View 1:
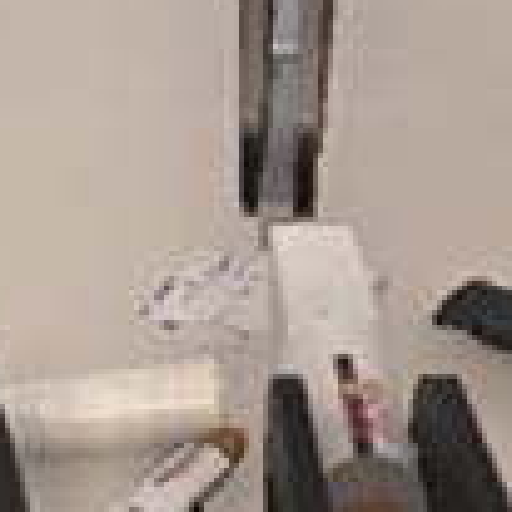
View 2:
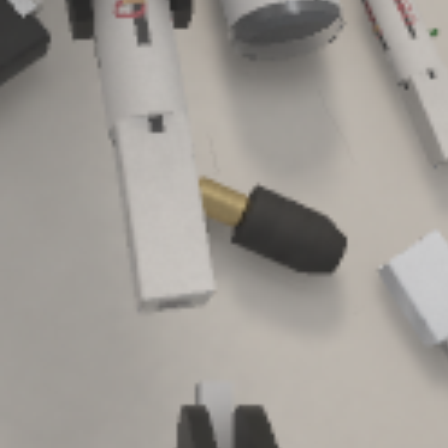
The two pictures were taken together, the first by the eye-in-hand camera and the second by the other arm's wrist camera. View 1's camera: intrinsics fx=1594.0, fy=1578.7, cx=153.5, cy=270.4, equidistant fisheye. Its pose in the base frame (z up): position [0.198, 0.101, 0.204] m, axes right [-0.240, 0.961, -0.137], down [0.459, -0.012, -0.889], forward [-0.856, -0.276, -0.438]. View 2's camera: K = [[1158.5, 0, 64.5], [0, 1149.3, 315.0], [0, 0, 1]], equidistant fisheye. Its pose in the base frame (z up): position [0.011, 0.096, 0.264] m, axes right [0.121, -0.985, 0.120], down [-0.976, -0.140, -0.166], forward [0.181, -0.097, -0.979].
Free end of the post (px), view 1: (275, 227)
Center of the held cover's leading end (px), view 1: (310, 271)
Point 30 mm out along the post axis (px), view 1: (259, 351)
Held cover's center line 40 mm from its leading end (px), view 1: (351, 460)
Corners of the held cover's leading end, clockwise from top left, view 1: (270, 225), (353, 225), (348, 315), (268, 316)
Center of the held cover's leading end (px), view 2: (175, 304)
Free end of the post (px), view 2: (213, 384)
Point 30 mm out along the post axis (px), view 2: (207, 155)
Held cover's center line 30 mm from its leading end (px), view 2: (141, 82)
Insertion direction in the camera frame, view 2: [0.00, 0.99, -0.16]
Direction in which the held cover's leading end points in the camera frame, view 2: [0.13, 0.98, -0.14]
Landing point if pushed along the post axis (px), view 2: (176, 385)
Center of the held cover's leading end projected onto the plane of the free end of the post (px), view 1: (313, 232)
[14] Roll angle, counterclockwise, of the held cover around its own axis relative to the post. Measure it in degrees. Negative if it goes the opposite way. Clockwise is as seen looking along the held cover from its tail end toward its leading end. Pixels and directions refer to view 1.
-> -1
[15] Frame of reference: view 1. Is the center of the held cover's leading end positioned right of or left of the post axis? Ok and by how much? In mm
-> Right, 4.6 mm
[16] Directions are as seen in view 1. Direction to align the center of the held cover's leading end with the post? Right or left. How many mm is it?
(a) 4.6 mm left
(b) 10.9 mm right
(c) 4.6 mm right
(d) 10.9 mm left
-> a
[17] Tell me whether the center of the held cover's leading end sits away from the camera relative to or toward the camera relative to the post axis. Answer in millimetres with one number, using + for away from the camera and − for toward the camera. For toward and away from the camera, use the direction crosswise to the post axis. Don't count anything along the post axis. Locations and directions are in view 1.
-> 0.2
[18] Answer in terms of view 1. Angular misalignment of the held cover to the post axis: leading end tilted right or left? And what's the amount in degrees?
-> Left, 7°
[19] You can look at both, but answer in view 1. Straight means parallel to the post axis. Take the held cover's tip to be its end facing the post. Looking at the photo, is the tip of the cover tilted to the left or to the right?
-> To the left.
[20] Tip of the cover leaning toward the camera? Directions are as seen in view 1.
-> No
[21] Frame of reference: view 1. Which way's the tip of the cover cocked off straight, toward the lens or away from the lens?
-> Away
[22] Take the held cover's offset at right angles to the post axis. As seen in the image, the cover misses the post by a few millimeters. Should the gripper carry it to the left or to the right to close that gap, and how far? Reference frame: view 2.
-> To the right, 4.6 mm
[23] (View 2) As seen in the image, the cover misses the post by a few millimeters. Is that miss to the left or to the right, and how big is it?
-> To the left, 4.6 mm
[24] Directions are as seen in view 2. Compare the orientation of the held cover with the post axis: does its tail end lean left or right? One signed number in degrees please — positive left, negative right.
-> 7
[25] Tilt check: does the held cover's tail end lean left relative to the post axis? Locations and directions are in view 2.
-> Yes
